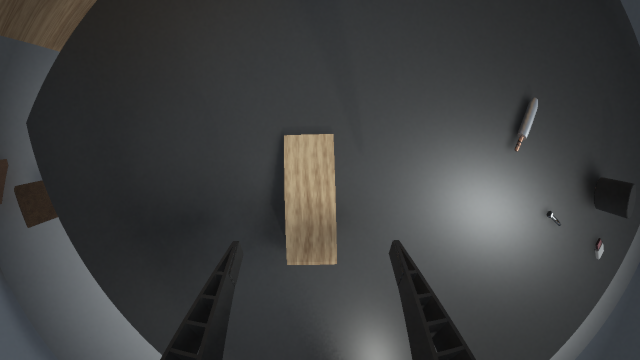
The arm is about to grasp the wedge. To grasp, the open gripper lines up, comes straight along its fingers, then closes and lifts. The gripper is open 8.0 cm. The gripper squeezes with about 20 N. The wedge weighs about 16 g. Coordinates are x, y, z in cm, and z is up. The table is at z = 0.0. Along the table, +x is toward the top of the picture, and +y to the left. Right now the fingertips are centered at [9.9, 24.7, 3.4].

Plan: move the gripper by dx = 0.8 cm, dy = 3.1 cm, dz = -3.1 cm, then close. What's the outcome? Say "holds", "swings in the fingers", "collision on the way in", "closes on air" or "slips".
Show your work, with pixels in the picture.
Open fingertips: [211, 215] and [330, 217]
Their height above the table: 0.3 cm
Way in: a finger hits the wedge at [336, 246].
Answer: collision on the way in

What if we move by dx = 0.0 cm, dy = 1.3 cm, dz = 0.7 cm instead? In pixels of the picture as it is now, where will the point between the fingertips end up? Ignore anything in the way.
[289, 255]

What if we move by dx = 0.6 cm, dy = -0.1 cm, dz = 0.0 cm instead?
[318, 239]

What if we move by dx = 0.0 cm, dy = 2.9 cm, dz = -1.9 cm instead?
[268, 235]

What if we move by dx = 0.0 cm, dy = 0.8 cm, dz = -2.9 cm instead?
[302, 230]

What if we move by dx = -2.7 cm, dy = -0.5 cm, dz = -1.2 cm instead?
[324, 280]

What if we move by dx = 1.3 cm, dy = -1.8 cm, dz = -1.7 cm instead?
[346, 216]

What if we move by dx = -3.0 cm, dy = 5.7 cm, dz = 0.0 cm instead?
[221, 290]

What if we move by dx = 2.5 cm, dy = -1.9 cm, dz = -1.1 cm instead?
[351, 198]
